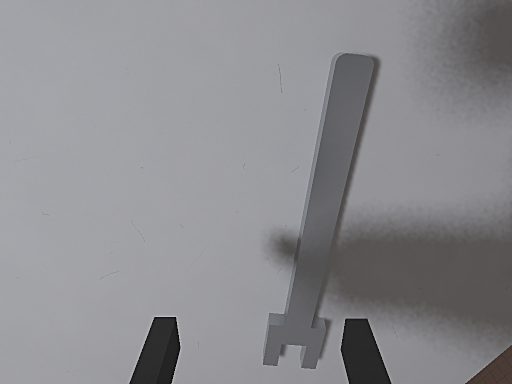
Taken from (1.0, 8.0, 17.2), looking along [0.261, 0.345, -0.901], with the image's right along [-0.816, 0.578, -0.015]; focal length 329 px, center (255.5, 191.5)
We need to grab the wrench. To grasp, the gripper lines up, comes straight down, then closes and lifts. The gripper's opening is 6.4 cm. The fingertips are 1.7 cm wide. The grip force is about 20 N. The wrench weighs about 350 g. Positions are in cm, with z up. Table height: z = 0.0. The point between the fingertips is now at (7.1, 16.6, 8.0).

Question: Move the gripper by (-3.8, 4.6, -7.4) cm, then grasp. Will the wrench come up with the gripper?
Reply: No.
